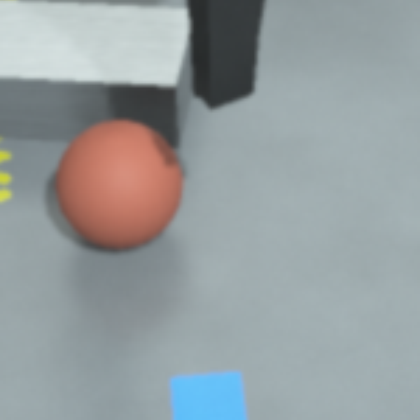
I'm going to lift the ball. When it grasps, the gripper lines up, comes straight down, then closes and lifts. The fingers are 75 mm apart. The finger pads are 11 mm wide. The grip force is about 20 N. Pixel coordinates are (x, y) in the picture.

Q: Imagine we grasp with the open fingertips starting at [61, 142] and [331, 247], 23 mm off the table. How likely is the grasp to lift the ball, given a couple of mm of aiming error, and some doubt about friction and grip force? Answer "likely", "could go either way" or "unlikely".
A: could go either way
